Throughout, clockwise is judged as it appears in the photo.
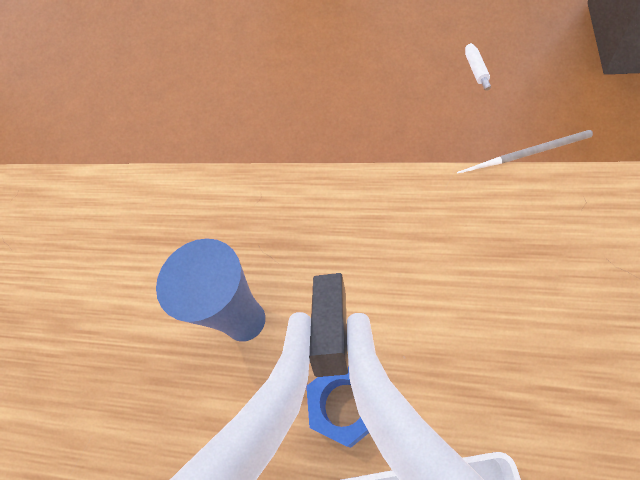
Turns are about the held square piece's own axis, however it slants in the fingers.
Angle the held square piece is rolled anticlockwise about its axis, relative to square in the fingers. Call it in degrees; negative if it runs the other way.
10
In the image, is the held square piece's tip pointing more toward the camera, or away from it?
away
